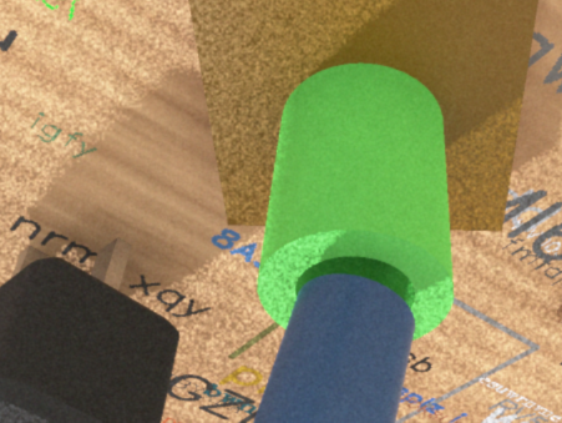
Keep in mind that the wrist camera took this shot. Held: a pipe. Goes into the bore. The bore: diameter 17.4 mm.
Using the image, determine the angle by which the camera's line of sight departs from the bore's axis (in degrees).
53.7
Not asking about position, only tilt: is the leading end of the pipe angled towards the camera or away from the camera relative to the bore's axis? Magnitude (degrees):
1.8° away
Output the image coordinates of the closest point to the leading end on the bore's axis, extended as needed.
(353, 326)
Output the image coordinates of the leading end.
(355, 314)
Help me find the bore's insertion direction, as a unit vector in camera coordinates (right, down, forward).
[0.07, -0.67, 0.74]
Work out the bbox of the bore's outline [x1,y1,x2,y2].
[295, 256, 414, 329]
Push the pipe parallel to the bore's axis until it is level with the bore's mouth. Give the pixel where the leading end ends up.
(356, 282)
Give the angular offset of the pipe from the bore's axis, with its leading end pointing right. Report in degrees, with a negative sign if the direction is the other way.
10.8
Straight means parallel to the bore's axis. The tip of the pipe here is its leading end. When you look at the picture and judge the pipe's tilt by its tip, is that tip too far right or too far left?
The tip is too far right.
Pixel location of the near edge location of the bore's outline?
(356, 256)
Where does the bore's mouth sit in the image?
(354, 294)
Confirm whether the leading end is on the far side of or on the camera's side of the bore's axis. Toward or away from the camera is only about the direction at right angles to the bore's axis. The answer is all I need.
camera's side
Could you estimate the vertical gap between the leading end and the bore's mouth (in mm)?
5.5
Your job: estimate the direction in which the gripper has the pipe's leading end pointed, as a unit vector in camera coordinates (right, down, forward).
[0.25, -0.63, 0.74]
